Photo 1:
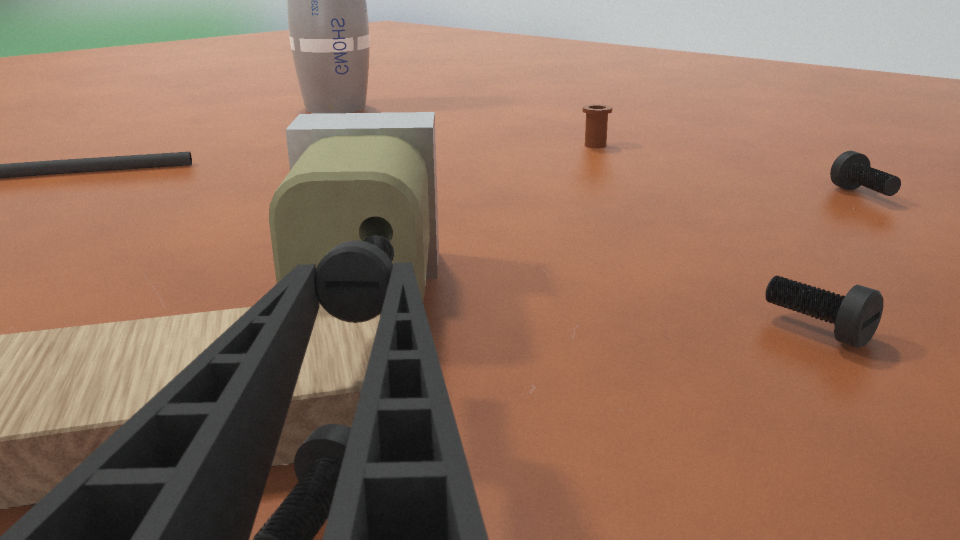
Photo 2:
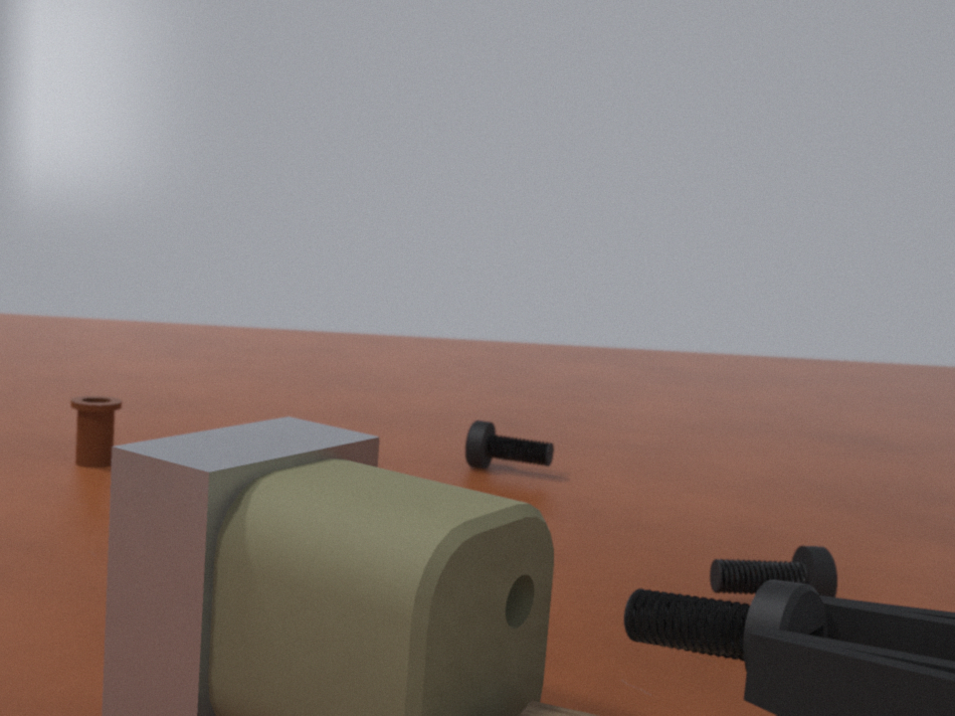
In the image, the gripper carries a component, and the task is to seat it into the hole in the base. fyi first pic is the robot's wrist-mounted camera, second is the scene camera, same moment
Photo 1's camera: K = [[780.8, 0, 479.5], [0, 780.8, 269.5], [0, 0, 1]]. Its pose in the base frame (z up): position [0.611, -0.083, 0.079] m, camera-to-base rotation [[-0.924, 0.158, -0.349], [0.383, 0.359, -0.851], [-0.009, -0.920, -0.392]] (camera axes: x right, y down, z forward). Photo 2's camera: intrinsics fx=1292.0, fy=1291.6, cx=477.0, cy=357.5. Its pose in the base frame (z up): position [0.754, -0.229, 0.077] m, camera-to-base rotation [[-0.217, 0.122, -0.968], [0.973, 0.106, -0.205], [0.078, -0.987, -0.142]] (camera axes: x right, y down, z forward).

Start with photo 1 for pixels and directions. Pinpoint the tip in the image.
(377, 252)

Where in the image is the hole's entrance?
(375, 232)

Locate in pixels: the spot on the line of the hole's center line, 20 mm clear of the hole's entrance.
(367, 264)

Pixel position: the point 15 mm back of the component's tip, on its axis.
(363, 270)

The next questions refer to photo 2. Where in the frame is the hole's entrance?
(520, 601)

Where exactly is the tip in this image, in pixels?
(636, 614)

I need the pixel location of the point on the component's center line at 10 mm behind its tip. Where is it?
(698, 624)

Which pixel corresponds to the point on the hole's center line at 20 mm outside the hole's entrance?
(638, 635)

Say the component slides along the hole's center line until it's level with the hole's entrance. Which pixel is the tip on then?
(528, 584)

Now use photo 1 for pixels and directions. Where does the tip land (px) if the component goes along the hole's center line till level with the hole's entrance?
(384, 224)

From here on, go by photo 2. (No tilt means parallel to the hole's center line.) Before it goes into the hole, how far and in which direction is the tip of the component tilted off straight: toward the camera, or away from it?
7° away from the camera

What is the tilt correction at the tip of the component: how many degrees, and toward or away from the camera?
7° toward the camera

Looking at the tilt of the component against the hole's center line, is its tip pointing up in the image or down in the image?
Down

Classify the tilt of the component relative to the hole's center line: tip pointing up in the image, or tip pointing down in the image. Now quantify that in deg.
6° down

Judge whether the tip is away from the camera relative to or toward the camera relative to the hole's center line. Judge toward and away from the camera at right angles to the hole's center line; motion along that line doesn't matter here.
Away

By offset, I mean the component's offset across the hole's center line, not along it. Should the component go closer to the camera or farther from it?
Closer
